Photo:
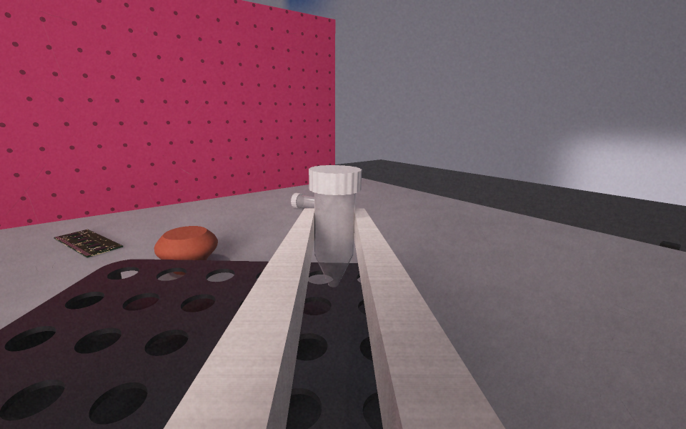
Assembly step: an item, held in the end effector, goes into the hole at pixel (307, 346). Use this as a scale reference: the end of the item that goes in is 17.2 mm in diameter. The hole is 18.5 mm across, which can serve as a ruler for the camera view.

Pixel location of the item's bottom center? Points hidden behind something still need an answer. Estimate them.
[333, 284]

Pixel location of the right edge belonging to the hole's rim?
[327, 345]

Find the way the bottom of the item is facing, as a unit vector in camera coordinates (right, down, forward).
[-0.02, 0.96, 0.29]

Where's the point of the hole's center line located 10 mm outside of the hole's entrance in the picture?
[307, 327]

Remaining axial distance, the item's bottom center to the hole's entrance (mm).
29 mm

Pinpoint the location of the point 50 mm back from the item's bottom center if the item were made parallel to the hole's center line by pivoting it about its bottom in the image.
[333, 175]

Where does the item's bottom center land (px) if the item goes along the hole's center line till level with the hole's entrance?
[333, 338]

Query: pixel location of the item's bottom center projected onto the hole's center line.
[306, 291]

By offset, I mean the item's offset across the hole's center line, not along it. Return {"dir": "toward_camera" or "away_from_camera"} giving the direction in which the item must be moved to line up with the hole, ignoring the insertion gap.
{"dir": "toward_camera"}

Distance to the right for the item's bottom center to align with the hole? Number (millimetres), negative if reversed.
-12

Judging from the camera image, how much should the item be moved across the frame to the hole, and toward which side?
12 mm toward the left

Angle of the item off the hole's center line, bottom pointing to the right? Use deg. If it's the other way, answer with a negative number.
-1
